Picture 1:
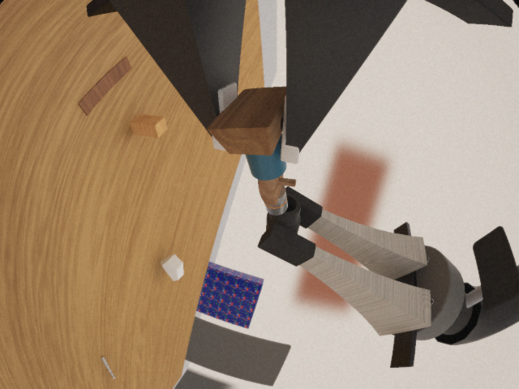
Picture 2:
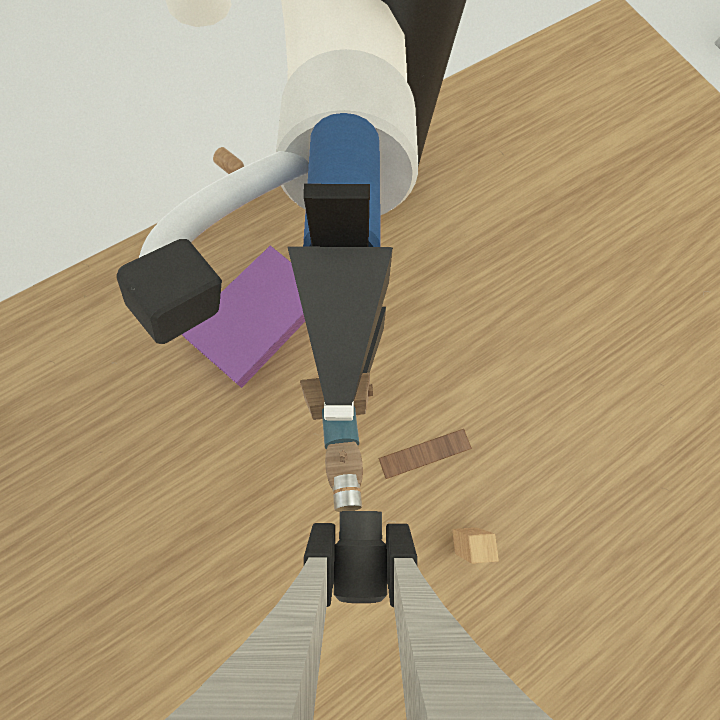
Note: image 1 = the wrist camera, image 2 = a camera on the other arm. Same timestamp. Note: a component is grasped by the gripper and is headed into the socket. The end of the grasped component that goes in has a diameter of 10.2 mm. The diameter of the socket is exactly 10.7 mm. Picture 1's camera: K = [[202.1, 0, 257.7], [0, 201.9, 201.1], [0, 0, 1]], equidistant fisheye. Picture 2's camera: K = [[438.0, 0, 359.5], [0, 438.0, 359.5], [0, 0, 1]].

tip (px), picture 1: [276, 206]
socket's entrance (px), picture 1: [285, 203]
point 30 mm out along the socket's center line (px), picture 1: [293, 149]
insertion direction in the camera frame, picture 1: [0.00, 0.68, 0.73]
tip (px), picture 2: [348, 508]
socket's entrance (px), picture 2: [360, 511]
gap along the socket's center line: 1 mm
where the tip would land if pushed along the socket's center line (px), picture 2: [348, 512]
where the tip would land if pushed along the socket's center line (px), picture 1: [276, 208]
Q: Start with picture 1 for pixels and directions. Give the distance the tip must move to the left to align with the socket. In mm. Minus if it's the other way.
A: -4
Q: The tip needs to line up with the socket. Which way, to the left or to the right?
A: right
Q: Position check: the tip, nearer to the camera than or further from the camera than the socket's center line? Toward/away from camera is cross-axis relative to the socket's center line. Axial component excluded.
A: nearer
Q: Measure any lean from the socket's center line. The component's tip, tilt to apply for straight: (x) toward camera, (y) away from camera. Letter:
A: x
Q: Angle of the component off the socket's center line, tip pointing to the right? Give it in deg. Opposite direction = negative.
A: 11
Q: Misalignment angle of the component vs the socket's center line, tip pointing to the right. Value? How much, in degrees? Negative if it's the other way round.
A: 11
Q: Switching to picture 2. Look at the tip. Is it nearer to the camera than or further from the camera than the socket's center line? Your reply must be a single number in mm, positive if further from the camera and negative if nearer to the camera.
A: 3
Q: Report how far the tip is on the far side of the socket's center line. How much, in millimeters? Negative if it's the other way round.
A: 3
